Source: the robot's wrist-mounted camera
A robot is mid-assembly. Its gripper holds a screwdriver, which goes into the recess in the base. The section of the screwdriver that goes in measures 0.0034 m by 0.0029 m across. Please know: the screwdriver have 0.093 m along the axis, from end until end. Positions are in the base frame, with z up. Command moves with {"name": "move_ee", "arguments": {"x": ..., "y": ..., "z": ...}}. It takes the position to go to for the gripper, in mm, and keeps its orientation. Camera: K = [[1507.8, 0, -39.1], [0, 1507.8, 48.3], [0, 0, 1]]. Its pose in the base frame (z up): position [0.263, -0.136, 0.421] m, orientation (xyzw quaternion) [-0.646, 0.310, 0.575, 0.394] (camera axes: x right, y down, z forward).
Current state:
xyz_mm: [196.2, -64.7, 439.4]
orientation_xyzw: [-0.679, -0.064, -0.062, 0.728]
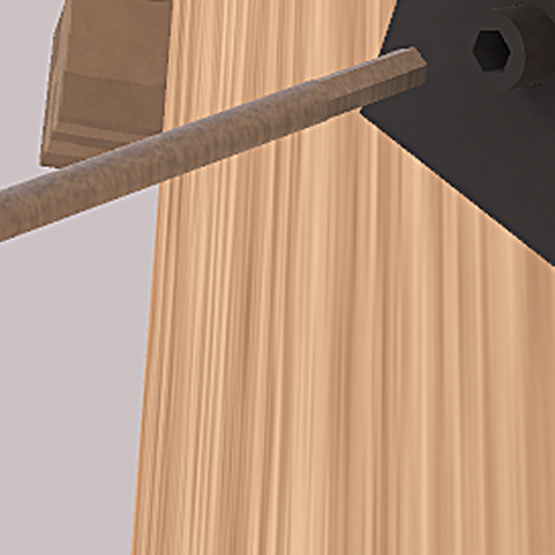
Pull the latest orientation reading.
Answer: [-0.679, -0.064, -0.062, 0.728]
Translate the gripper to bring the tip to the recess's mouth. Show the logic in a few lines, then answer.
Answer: Now at [196.2, -64.7, 439.4]
Move by [2.2, 0.1, -5.5]
x: 196.2 + 2.2 = 198.4
y: -64.7 + 0.1 = -64.6
z: 439.4 - 5.5 = 433.9
Final answer: {"name": "move_ee", "arguments": {"x": 198.4, "y": -64.6, "z": 433.9}}
